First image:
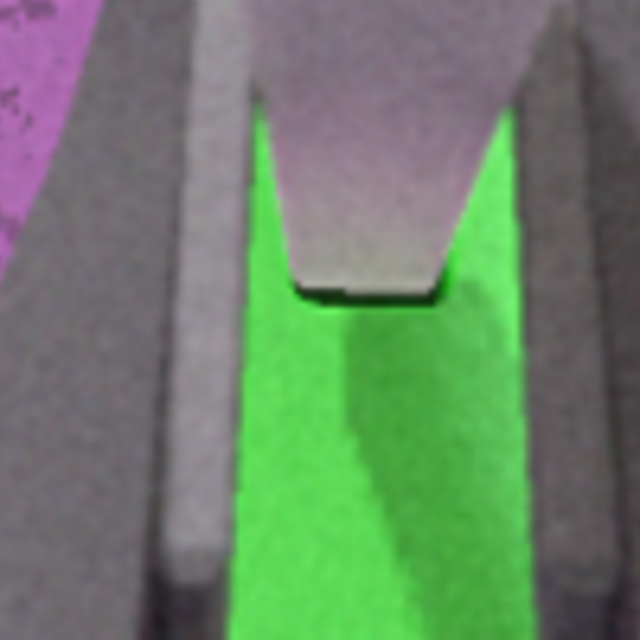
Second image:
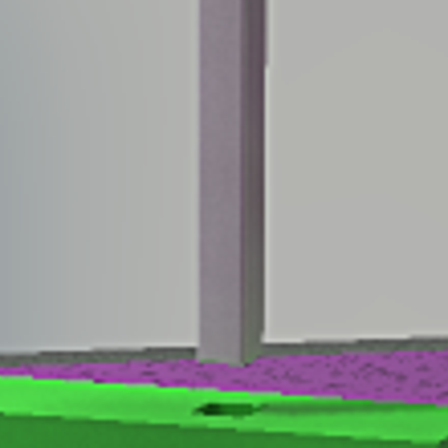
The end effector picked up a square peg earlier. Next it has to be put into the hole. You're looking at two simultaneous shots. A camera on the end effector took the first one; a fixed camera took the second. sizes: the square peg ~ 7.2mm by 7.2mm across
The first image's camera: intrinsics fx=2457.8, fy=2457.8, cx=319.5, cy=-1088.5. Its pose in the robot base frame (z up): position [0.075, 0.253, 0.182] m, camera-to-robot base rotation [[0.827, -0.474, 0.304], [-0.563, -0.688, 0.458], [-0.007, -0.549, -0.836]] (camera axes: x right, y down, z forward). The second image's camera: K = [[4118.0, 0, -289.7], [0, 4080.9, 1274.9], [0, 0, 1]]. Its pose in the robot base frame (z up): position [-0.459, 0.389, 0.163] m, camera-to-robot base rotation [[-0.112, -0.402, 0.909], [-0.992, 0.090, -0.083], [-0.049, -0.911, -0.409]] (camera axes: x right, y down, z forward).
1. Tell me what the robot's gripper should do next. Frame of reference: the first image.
It's lined up and straight, so guide it straight in.
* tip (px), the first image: [364, 205]
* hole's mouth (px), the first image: [371, 214]
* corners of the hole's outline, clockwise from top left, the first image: [293, 123], [452, 127], [452, 309], [288, 304]
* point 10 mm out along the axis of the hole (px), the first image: [373, 192]
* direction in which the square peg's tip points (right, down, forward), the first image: [0.01, 0.55, 0.84]
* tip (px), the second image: [230, 358]
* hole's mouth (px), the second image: [229, 408]
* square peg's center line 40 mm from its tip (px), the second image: [231, 52]
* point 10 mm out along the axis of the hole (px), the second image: [229, 334]
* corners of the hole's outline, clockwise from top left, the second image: [188, 413], [212, 400], [269, 404], [246, 417]
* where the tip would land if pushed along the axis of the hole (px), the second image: [230, 409]
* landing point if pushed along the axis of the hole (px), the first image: [363, 220]
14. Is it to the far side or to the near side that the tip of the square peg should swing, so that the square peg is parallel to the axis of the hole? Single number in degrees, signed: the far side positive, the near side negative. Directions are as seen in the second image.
0
